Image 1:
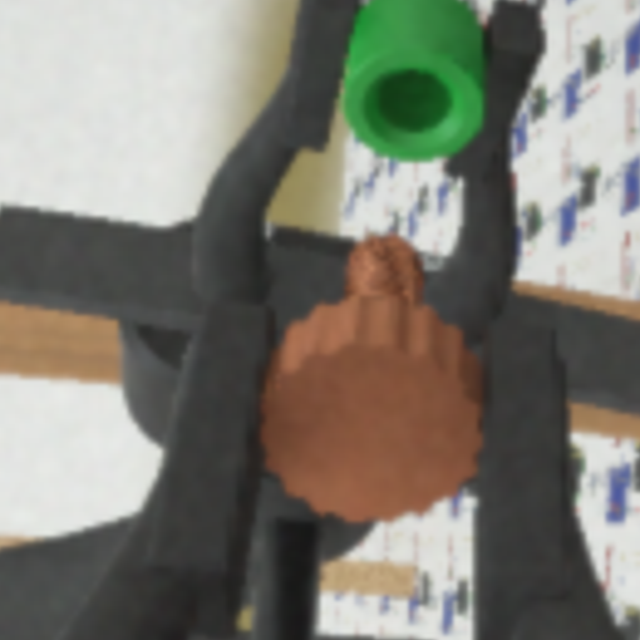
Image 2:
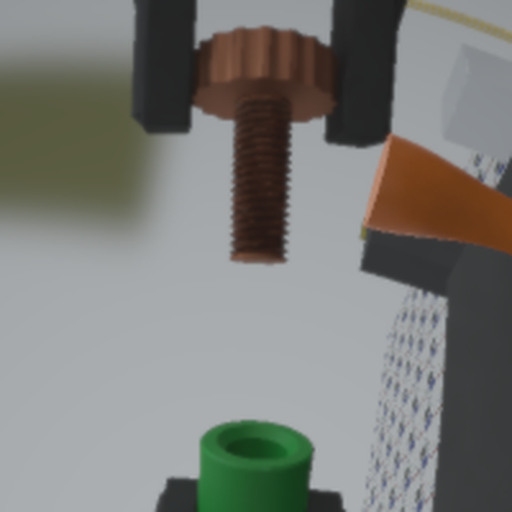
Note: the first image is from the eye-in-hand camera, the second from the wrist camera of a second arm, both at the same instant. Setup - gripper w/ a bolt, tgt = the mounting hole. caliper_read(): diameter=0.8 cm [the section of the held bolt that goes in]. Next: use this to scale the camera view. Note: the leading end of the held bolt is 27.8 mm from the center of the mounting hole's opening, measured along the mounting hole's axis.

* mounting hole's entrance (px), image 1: (413, 108)
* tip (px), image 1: (386, 263)
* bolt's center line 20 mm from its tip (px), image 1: (377, 366)
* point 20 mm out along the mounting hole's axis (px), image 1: (407, 207)
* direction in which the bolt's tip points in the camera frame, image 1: [0.07, -0.67, 0.74]
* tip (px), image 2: (258, 261)
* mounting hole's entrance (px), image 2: (257, 441)
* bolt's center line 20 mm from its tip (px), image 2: (263, 124)
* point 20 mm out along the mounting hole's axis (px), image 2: (267, 314)
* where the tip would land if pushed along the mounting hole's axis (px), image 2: (246, 445)
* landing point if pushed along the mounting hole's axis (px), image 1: (397, 118)
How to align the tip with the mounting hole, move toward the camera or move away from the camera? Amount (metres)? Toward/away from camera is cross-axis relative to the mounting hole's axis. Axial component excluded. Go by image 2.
away, 0.0019 m
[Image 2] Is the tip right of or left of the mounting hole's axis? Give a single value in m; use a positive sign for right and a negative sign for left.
-0.0016
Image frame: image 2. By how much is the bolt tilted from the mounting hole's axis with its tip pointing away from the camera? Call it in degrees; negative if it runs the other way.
-13
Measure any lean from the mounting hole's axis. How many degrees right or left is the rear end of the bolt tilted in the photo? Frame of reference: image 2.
2° left.
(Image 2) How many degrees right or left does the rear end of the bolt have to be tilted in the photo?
2° right.
